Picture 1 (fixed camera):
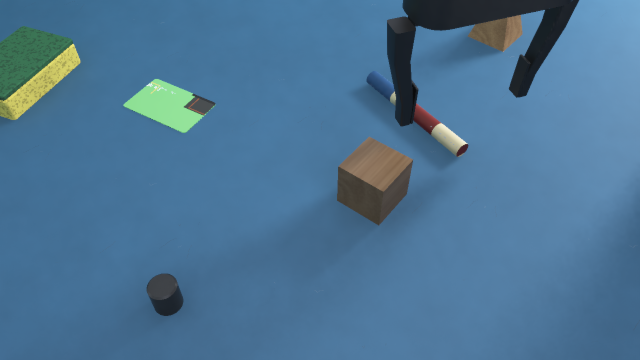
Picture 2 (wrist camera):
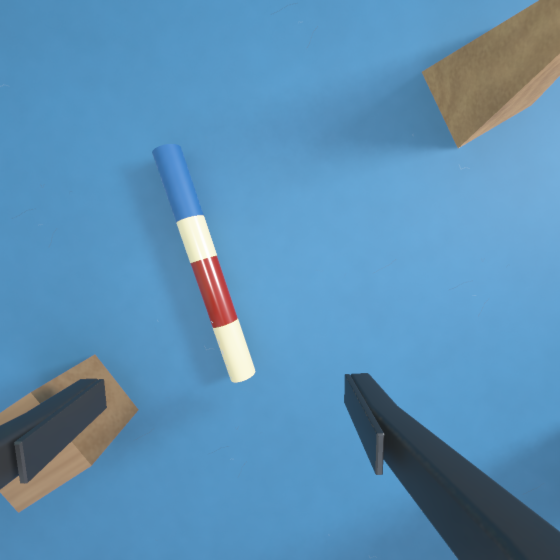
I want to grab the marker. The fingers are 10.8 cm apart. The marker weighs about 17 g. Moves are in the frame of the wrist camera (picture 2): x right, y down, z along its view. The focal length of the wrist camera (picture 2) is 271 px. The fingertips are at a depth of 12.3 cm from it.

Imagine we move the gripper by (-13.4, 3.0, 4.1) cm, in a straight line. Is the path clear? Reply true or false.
false
